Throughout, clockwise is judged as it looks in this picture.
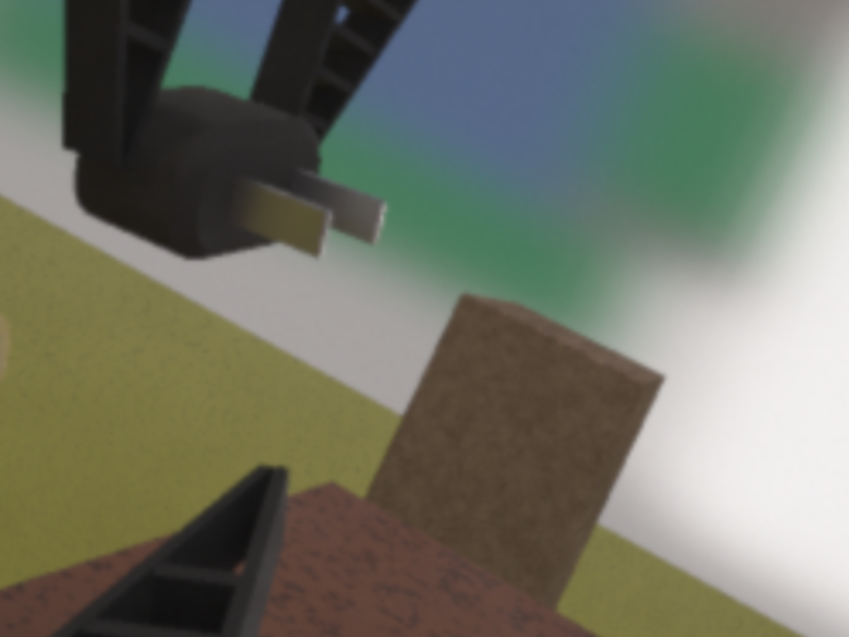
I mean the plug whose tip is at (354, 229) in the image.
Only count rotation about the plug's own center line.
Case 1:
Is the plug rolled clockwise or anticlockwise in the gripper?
Anticlockwise
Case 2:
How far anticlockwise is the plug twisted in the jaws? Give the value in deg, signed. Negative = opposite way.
17.8
